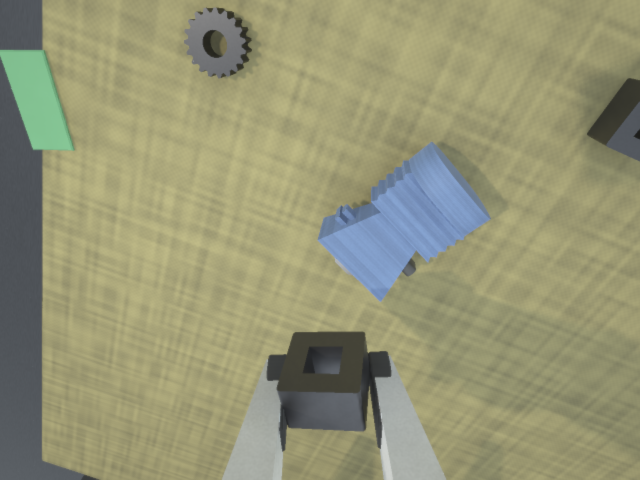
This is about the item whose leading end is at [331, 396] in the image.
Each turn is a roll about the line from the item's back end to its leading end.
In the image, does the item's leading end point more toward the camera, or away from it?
Away
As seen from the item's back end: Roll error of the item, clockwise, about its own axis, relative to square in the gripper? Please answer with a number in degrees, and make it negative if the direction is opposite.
10
